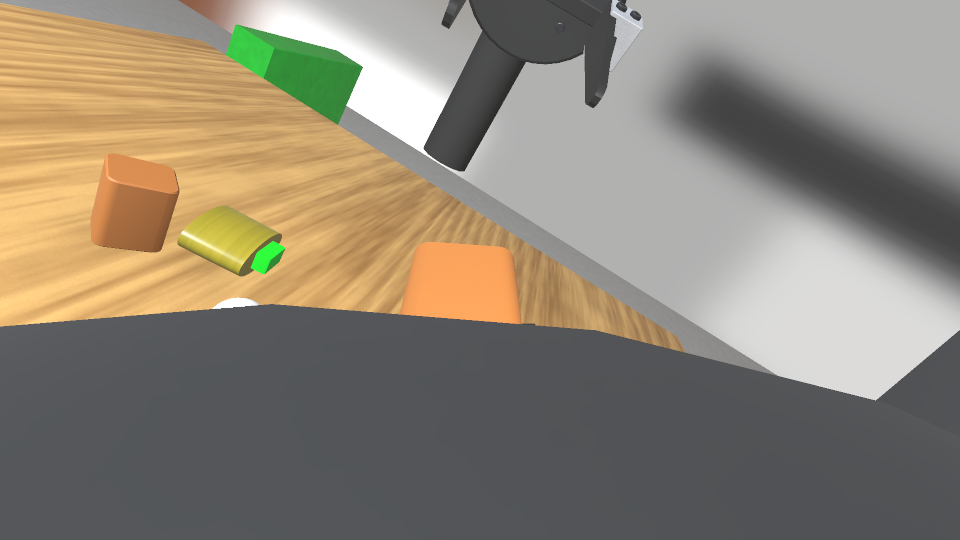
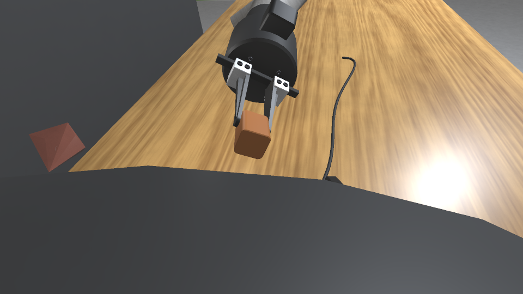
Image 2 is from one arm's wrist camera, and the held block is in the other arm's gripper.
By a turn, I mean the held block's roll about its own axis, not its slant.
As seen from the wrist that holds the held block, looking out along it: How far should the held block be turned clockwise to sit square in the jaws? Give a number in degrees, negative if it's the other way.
-5
